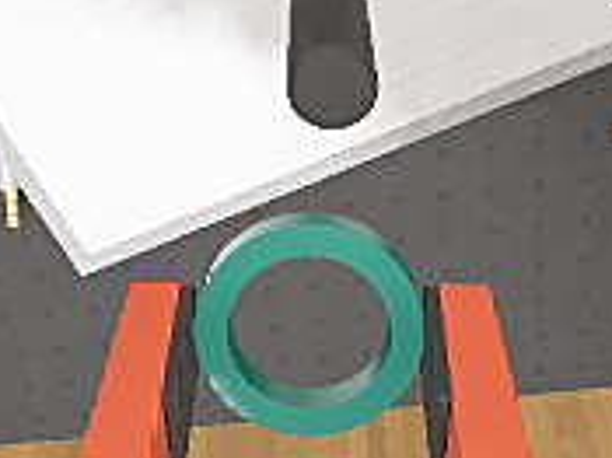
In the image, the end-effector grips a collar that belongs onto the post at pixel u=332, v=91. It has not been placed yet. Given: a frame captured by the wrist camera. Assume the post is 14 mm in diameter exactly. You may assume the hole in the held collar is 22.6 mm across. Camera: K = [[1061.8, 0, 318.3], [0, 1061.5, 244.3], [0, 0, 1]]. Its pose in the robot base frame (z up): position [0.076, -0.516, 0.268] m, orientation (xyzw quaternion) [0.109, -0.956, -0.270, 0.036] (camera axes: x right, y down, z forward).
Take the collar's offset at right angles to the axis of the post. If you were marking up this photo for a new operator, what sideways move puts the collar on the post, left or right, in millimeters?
Right, 4 mm

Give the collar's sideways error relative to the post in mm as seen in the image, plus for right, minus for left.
-4 mm

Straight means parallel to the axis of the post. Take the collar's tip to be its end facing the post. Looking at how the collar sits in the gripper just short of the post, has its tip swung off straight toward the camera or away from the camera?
Its tip has swung 14° away from the camera.

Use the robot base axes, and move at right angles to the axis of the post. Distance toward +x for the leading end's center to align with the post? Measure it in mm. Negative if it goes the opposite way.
2

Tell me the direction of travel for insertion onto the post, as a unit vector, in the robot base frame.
[0.00, 0.00, -1.00]

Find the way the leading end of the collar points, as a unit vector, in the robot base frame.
[-0.07, 0.23, -0.97]

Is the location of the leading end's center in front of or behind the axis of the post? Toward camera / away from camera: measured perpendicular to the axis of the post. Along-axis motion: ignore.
Behind

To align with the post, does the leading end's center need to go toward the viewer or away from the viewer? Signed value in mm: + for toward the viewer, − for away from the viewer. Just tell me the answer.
24
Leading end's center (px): (309, 316)
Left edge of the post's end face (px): (293, 92)
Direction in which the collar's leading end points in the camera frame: [0.01, -0.31, 0.95]
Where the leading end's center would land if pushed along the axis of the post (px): (309, 231)
